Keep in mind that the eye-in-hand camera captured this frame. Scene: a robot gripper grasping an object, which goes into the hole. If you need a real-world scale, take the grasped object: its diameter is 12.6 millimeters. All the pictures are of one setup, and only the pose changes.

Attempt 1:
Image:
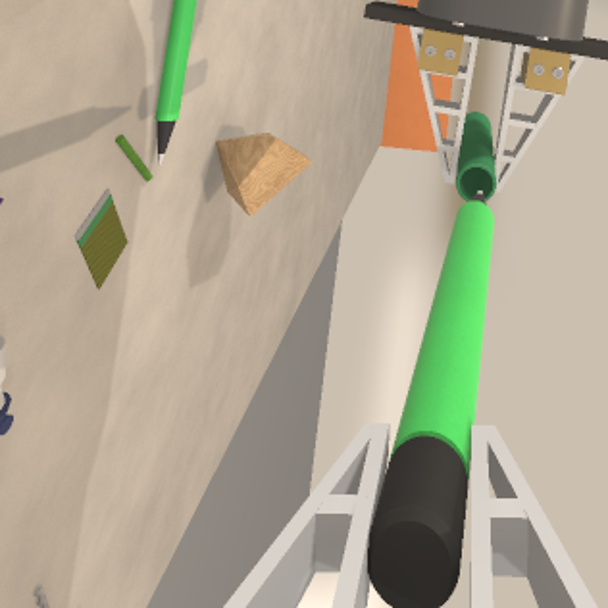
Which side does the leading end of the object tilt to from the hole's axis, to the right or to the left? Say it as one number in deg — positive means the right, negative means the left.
4
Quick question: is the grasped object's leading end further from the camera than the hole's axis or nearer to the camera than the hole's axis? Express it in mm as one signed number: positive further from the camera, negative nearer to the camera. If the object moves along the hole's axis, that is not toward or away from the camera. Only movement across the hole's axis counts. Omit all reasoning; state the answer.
-1.4
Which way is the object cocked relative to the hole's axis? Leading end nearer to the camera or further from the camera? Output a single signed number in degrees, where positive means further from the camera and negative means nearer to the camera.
7

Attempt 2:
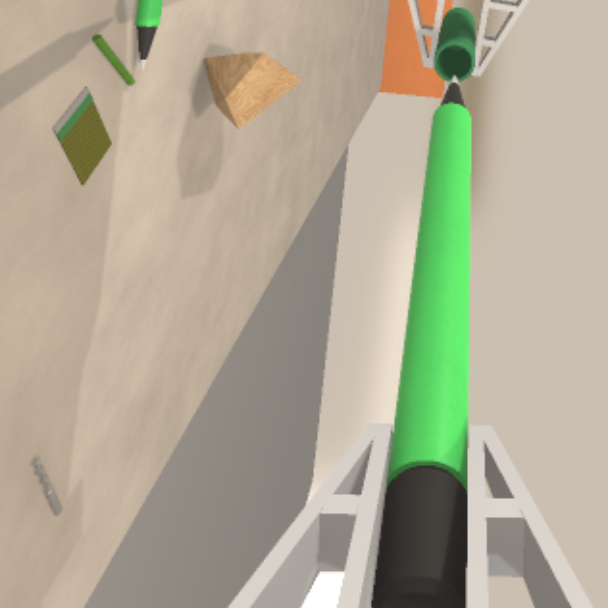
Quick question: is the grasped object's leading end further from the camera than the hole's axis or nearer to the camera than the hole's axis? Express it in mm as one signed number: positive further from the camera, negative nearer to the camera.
3.8
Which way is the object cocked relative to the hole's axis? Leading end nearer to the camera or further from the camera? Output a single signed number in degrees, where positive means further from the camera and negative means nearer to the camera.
-11

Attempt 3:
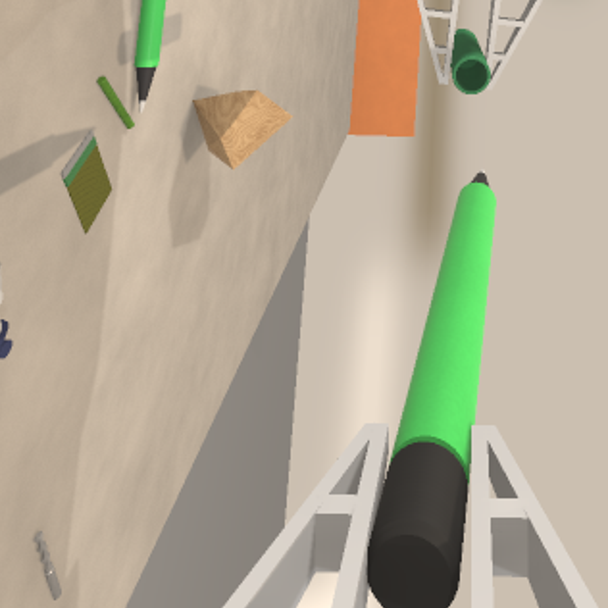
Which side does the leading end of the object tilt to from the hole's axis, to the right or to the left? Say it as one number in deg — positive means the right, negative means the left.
9
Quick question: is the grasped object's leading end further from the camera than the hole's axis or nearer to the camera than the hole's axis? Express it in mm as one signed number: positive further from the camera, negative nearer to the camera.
29.8
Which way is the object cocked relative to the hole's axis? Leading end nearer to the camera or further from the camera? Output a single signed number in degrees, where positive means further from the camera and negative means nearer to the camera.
5

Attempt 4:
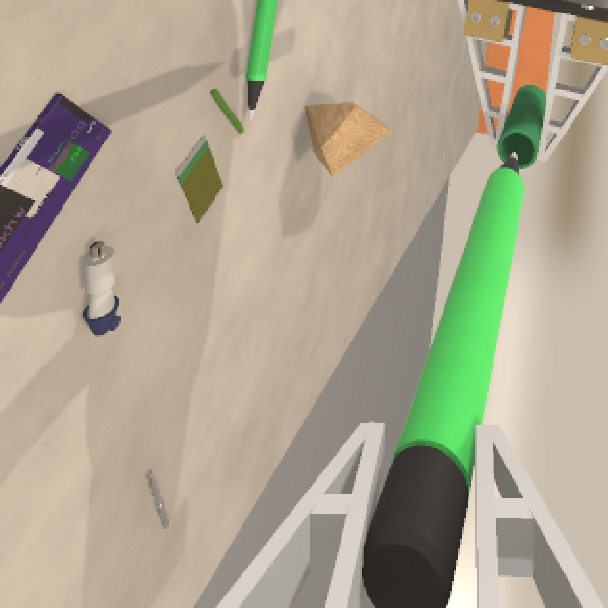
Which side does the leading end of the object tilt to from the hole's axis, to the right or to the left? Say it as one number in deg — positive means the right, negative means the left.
0
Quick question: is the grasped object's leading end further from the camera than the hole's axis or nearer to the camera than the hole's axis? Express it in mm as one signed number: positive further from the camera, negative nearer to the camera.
-2.5
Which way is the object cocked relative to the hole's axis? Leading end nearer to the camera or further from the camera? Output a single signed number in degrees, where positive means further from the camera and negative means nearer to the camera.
0

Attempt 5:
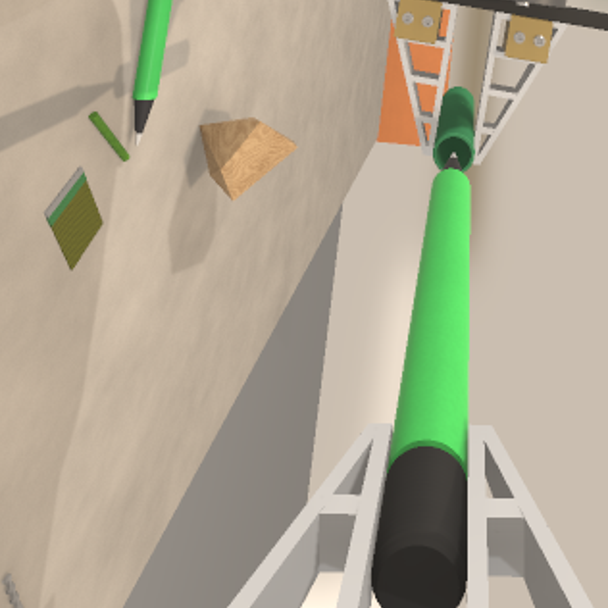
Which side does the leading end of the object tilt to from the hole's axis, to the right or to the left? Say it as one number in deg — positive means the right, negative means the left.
0
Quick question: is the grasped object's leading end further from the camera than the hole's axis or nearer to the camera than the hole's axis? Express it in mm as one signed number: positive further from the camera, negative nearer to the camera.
0.0
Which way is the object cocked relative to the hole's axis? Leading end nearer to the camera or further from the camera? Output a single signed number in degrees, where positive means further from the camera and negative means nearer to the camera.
0

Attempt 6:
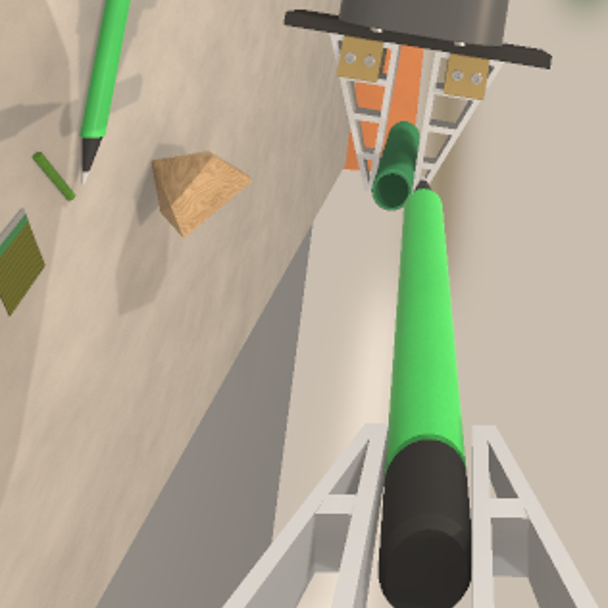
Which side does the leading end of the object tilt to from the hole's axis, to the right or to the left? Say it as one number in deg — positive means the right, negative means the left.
-2
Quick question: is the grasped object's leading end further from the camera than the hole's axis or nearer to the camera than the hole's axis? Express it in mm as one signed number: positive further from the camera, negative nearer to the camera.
-10.4
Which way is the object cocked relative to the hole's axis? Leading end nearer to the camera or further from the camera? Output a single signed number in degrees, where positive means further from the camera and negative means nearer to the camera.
3

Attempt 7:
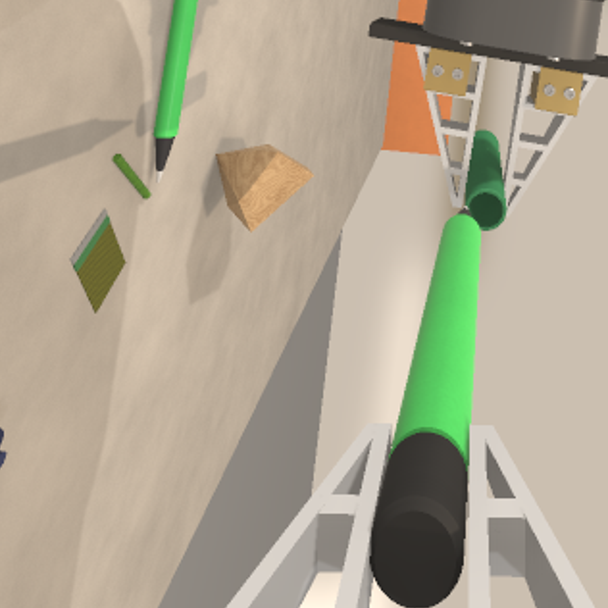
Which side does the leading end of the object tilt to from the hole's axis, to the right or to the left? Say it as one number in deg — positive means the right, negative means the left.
2
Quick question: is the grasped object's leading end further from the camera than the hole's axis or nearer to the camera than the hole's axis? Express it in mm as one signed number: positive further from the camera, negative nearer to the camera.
-2.1
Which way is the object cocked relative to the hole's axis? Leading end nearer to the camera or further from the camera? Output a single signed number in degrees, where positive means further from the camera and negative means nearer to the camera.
10

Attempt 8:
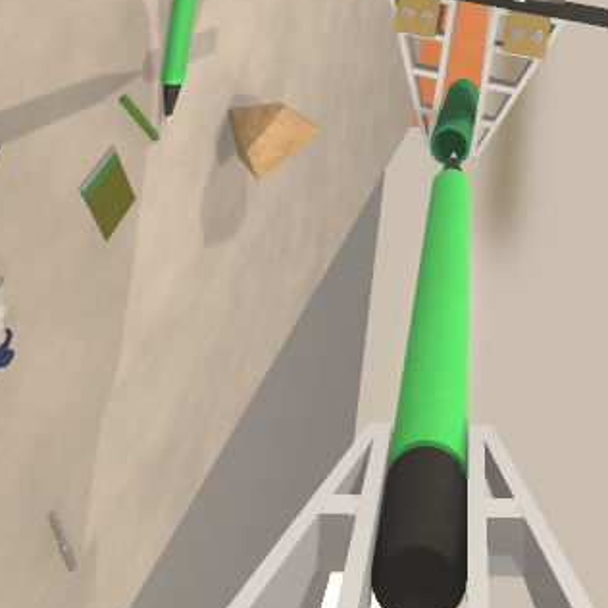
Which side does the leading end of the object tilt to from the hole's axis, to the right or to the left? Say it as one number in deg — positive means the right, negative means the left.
-4
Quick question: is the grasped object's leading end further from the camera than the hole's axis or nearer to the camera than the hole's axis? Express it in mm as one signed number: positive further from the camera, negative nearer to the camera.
0.7
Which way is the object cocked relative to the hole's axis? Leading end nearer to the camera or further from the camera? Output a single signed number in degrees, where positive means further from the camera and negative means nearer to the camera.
2
